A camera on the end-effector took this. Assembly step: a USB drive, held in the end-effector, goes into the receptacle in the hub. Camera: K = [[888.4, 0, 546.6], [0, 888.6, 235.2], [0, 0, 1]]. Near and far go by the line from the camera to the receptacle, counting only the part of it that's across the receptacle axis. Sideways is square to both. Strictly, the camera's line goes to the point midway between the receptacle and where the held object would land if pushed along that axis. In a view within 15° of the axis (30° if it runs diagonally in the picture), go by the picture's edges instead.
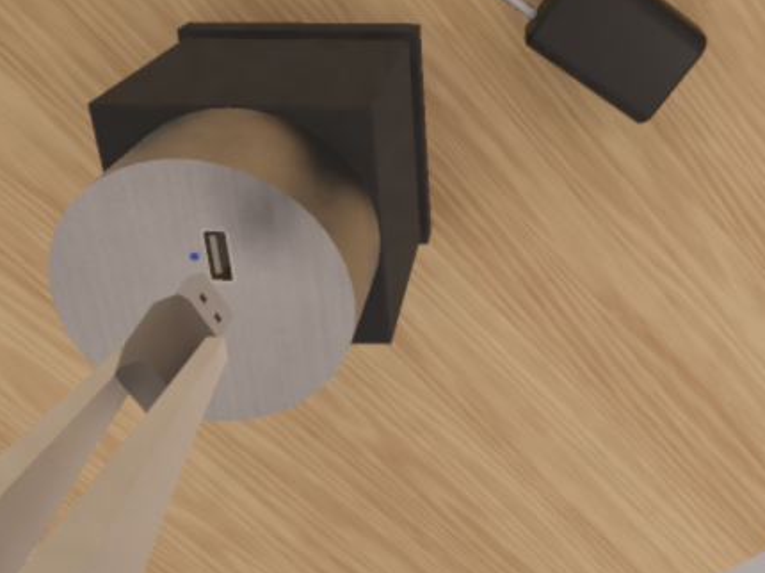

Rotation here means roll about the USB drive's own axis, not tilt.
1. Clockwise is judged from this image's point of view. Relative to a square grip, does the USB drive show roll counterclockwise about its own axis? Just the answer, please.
Yes
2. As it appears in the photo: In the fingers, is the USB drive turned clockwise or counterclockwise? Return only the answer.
Counterclockwise
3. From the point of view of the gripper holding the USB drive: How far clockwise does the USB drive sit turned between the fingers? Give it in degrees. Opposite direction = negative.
-24
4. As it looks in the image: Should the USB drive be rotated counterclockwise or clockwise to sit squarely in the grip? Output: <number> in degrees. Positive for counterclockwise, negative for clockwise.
-24
